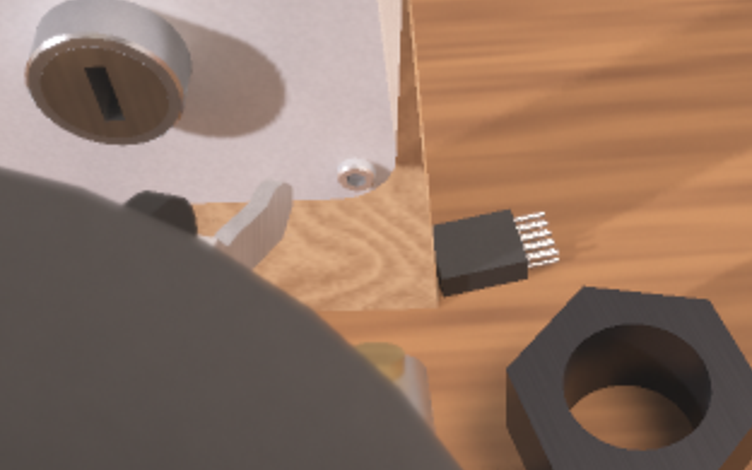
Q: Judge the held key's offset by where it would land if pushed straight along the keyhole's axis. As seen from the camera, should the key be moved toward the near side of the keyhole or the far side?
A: near
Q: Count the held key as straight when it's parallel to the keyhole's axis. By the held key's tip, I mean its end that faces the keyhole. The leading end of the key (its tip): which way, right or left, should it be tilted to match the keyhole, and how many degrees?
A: Left, 21°
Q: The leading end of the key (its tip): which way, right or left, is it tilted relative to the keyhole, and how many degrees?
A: Right, 21°
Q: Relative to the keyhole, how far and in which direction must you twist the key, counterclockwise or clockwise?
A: Twist it 4° counterclockwise.
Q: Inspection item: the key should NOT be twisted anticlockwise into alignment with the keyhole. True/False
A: False
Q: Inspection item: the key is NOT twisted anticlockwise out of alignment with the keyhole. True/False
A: True
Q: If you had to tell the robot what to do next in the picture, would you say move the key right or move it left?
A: I'd say move it left.
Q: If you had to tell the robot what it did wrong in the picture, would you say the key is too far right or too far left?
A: I'd say it's too far right.
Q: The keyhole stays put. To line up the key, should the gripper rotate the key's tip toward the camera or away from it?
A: Rotate the tip 24° toward the camera.
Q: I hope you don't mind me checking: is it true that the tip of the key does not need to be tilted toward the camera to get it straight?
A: No
